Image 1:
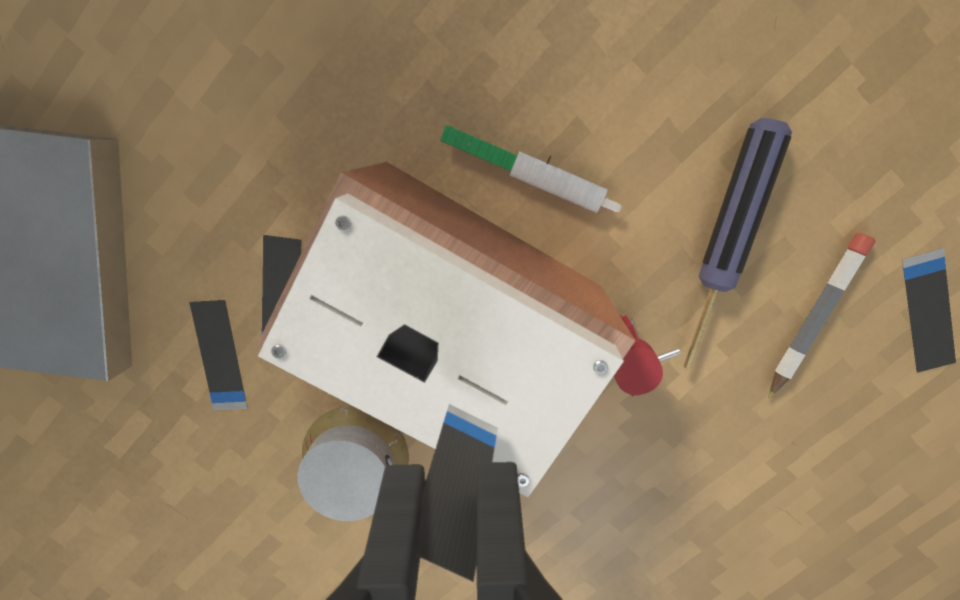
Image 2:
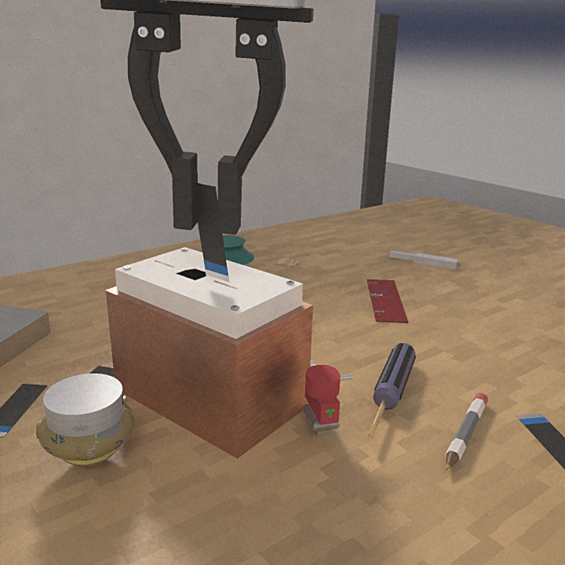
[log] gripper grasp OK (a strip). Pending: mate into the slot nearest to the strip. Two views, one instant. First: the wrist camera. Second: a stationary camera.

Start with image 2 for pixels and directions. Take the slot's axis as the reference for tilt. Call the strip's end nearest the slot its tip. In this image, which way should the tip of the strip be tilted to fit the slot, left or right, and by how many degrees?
Left, 7 degrees
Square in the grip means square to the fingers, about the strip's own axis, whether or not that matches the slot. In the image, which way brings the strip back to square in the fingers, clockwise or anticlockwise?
anticlockwise
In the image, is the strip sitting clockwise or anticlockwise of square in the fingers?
clockwise
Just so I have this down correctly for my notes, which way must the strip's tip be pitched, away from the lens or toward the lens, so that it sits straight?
Toward
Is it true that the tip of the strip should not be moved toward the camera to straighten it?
No
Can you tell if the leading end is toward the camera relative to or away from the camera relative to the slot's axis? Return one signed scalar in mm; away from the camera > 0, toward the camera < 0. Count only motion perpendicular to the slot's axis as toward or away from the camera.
-5
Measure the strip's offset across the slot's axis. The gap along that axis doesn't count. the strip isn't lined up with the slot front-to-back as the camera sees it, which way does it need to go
back, away from the camera
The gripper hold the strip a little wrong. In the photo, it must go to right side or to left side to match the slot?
Right side
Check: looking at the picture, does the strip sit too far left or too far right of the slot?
Too far left
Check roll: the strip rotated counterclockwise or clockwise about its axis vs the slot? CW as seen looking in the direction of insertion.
counterclockwise
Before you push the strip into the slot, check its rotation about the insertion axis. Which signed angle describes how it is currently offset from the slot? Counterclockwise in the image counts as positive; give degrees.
+2°
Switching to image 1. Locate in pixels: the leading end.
[473, 416]
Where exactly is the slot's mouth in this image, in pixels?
[483, 391]
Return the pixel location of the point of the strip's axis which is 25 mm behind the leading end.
[461, 468]
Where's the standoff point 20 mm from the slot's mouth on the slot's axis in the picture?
[480, 419]
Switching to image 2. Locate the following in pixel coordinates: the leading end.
[217, 278]
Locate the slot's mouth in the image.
[225, 284]
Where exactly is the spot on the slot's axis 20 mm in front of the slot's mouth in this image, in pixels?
[224, 253]
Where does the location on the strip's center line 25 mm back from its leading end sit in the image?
[211, 240]
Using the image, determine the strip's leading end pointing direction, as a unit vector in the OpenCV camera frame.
[0.08, 0.87, 0.49]
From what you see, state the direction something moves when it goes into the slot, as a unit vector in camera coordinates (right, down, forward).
[-0.02, 0.93, 0.37]
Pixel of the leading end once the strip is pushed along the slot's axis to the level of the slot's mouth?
[217, 288]
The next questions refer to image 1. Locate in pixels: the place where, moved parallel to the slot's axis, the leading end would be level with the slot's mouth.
[474, 407]
